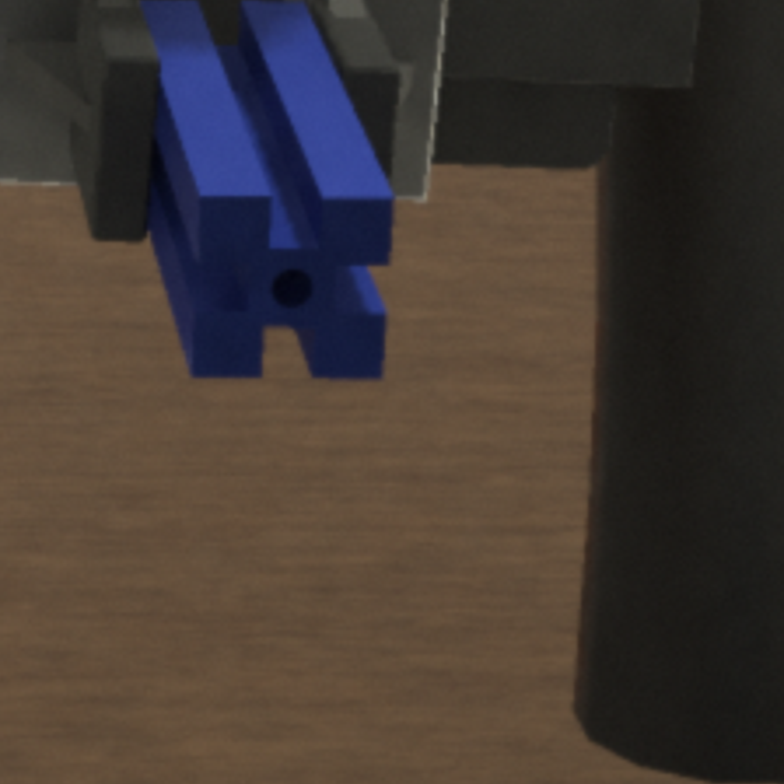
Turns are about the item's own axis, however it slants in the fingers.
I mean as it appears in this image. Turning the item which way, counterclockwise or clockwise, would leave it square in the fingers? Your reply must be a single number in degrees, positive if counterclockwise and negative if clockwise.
-2
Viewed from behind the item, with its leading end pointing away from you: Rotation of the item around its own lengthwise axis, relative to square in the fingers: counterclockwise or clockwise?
Clockwise
